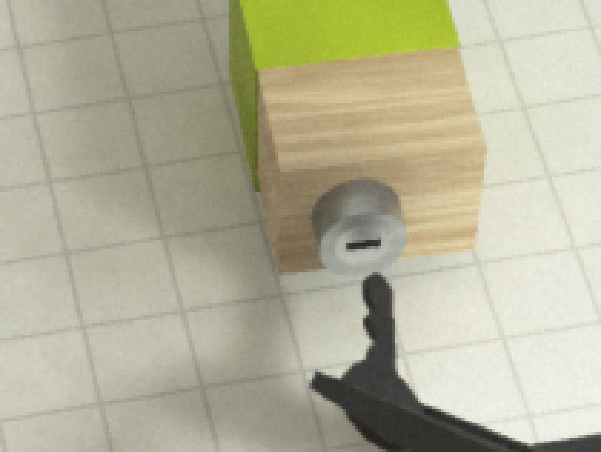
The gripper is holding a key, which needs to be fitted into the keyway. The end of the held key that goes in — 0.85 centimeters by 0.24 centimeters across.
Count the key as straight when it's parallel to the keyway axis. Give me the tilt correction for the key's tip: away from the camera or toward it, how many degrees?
Toward the camera, 6°

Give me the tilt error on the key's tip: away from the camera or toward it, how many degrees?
Away from the camera, 6°

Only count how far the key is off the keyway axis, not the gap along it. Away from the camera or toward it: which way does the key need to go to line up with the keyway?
toward

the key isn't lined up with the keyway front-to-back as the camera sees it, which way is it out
back, away from the camera

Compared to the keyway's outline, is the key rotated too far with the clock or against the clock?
with

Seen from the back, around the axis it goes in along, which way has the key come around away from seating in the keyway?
Clockwise

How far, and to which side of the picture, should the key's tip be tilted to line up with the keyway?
8° to the left

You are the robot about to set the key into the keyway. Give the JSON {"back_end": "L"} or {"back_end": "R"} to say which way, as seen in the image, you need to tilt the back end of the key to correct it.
{"back_end": "R"}
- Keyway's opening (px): (363,244)
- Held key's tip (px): (376,276)
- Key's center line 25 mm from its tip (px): (379,346)
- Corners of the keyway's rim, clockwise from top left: (346,243), (380,239), (379,246), (345,250)
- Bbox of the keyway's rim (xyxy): [345, 239, 380, 250]
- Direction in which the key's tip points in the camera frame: [0.01, -0.83, 0.56]
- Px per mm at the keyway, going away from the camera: 2.7
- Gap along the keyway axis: 6.7 mm
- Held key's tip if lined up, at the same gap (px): (367,264)
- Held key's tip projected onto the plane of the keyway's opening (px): (371,257)
